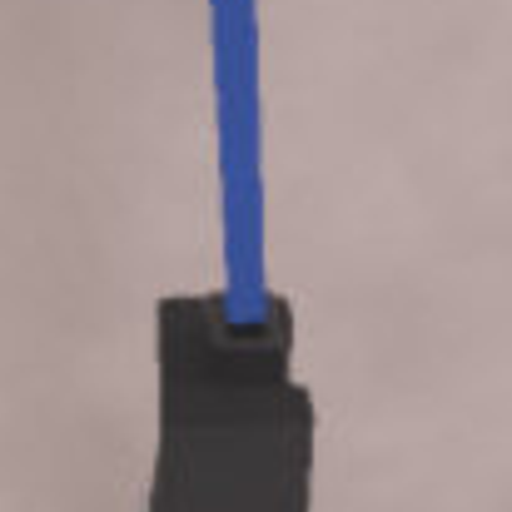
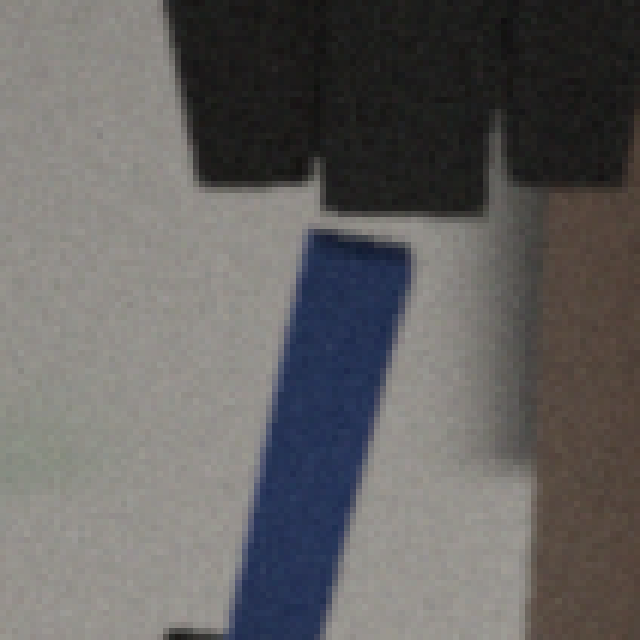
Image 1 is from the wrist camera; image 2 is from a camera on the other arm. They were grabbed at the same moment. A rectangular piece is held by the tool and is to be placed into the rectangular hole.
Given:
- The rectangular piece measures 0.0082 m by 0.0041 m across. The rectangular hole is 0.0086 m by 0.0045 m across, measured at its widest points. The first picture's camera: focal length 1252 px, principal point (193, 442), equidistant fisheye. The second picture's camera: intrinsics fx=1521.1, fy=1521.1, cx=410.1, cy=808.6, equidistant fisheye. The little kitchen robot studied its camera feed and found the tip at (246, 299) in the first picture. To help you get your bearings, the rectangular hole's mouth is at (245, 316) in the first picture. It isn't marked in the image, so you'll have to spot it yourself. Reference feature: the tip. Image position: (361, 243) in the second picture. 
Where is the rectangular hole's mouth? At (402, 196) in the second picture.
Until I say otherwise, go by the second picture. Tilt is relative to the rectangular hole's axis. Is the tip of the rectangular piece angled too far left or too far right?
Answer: Too far right
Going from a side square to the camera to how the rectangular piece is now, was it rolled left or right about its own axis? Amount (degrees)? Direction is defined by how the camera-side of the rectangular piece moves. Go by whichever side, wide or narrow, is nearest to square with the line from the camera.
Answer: right, 8°
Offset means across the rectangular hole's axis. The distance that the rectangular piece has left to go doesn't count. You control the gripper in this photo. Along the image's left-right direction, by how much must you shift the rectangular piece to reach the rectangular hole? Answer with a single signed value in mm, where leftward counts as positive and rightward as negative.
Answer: -2.9 mm
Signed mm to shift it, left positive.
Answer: -2.9 mm
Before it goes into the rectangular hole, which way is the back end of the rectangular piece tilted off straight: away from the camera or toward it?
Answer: The back end is tilted 4° toward the camera.
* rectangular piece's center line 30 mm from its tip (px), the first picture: (237, 66)
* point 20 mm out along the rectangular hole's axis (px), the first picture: (250, 157)
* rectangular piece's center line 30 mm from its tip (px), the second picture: (291, 556)
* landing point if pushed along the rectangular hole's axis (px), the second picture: (362, 195)
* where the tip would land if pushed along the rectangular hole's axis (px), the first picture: (245, 330)
